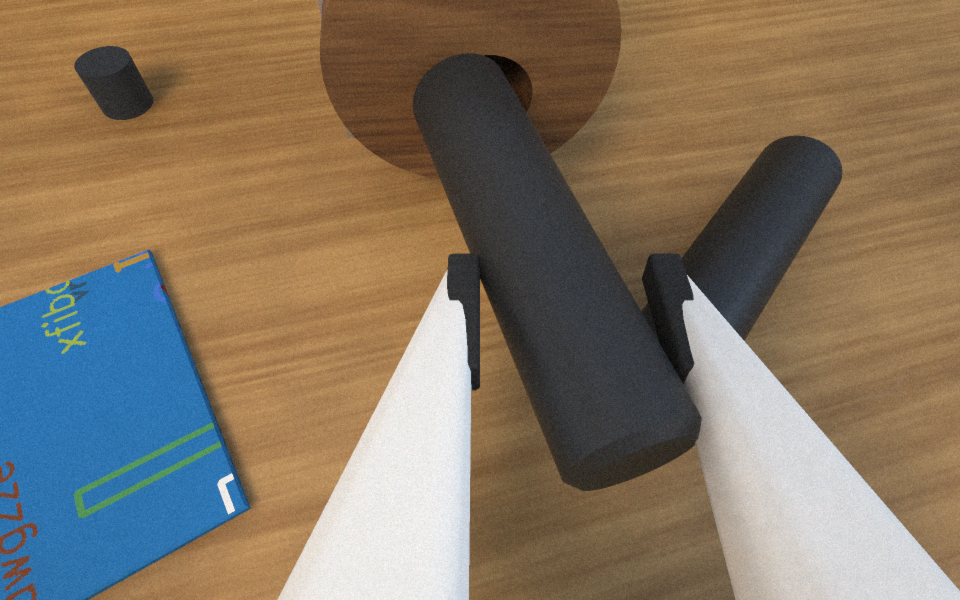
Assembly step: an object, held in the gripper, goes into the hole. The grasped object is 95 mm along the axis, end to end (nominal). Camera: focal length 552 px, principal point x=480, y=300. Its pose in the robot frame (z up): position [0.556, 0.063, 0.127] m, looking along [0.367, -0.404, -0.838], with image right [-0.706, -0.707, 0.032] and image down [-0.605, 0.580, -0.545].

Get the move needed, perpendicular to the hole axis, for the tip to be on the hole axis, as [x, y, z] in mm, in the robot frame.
[-4.4, -5.7, -4.0]
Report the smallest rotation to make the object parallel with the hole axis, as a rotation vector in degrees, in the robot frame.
[0, 0, -11]
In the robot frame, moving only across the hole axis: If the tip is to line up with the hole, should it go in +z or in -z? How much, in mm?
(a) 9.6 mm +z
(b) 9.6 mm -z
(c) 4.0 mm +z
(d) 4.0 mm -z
d
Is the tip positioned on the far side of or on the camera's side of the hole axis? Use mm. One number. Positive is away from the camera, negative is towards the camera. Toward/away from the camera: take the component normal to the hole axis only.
-5.1
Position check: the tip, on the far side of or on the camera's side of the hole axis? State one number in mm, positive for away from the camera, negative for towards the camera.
-5.1
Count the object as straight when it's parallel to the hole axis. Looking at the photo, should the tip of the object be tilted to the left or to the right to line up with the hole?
To the right.
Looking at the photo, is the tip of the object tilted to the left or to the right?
To the left.
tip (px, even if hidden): x=458, y=94
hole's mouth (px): x=485, y=98
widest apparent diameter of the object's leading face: 82 px
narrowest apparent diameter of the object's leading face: 66 px
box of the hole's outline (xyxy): [437, 55, 532, 136]
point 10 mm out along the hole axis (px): x=490, y=125
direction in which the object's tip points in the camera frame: [-0.31, -0.80, 0.52]
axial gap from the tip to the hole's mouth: 3.0 mm
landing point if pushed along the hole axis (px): x=456, y=86
